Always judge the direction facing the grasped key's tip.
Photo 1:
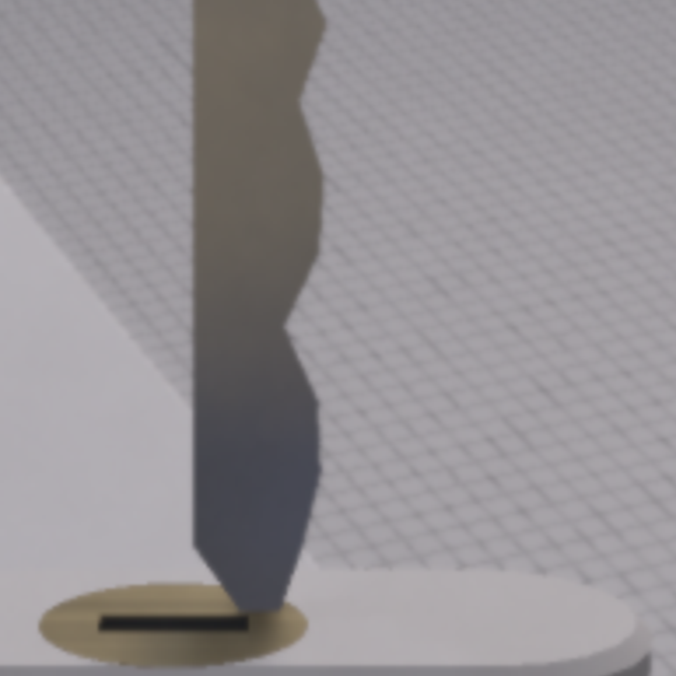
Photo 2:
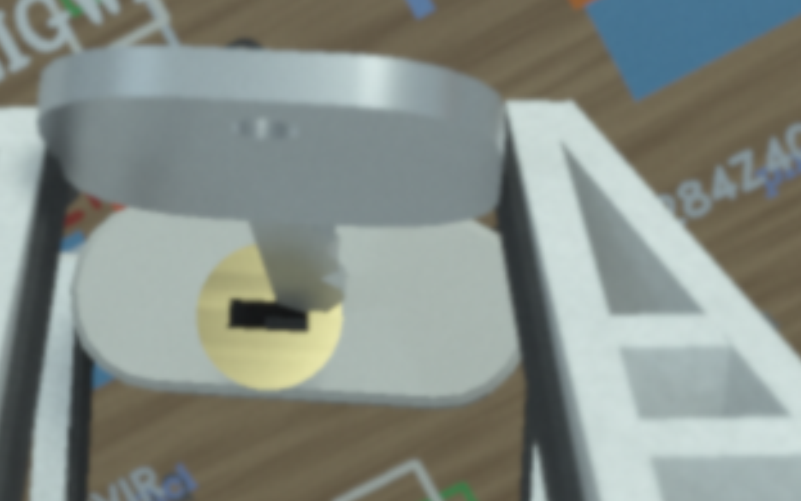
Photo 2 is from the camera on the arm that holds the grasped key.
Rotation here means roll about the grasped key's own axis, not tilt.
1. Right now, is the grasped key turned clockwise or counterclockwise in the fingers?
Counterclockwise
